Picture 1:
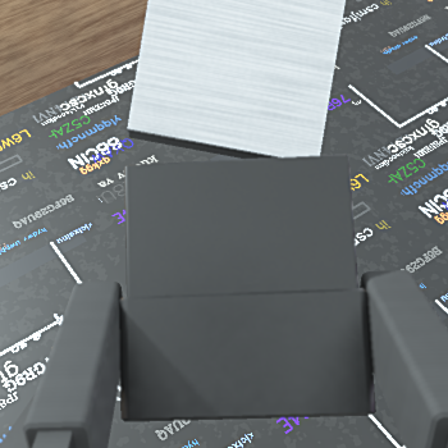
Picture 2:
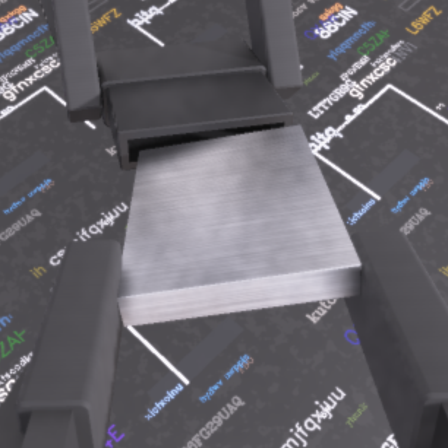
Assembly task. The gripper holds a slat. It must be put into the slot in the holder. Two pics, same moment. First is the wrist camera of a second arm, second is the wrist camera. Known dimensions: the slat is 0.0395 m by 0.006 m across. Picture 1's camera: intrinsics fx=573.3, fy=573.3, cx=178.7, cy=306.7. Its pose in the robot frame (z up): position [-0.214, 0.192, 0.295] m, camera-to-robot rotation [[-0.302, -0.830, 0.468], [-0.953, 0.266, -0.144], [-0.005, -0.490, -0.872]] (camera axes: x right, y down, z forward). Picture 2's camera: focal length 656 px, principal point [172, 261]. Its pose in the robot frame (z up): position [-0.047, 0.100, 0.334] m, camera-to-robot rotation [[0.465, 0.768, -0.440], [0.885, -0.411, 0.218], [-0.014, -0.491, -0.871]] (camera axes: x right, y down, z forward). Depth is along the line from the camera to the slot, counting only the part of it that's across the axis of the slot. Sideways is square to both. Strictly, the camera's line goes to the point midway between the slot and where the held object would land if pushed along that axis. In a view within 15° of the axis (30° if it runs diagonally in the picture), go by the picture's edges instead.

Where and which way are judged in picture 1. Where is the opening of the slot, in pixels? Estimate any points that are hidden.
[234, 168]

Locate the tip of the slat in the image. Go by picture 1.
[221, 151]

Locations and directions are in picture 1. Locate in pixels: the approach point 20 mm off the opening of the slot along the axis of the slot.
[230, 78]

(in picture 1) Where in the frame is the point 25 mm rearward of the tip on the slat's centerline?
[241, 31]

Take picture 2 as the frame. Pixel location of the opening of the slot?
[207, 142]

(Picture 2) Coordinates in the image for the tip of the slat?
[220, 149]

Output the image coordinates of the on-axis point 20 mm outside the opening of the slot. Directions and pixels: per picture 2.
[227, 183]

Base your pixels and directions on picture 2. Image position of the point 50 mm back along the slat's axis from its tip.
[232, 251]

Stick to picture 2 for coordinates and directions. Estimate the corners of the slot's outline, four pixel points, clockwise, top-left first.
[127, 139], [284, 121], [282, 144], [129, 162]

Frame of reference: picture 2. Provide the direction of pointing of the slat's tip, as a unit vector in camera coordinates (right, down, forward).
[0.02, -0.52, 0.85]

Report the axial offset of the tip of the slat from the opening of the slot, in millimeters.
4 mm

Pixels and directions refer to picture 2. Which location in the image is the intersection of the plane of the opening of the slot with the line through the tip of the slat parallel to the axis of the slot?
[216, 141]

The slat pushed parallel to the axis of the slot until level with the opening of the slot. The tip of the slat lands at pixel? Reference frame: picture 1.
[222, 169]

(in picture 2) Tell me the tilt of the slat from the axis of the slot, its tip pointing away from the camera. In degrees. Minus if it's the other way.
11

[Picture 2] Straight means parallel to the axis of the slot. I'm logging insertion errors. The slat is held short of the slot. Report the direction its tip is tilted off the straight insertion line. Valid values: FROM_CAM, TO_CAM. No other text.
FROM_CAM

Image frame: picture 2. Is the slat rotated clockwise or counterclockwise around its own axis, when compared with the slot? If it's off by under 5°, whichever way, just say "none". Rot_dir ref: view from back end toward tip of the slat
Counterclockwise

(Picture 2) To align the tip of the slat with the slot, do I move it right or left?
Left

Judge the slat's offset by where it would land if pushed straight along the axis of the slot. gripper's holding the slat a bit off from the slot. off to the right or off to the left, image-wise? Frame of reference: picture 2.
to the right

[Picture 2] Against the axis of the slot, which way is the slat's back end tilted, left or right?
Left

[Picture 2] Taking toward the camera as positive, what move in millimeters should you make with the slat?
1 mm

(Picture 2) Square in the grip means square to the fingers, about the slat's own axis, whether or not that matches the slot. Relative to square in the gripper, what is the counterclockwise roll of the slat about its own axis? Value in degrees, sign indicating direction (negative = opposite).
8
